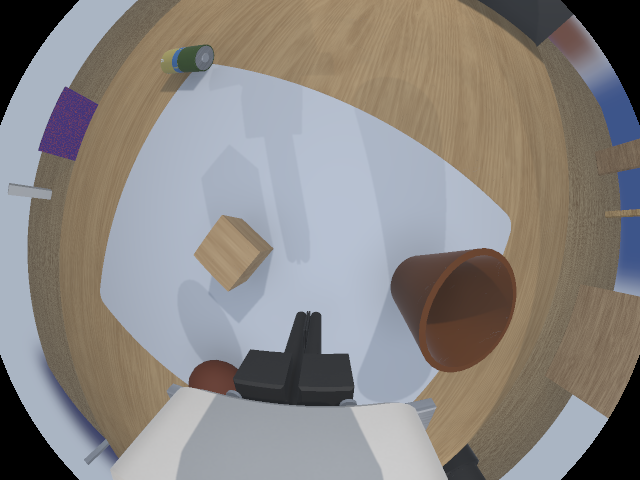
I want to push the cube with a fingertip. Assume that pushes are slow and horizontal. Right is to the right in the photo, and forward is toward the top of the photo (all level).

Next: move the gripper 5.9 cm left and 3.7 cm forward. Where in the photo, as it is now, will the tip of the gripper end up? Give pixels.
(221, 269)

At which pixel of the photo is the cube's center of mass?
(234, 251)

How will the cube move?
It slides, and turns clockwise by about 40° (seen from above).
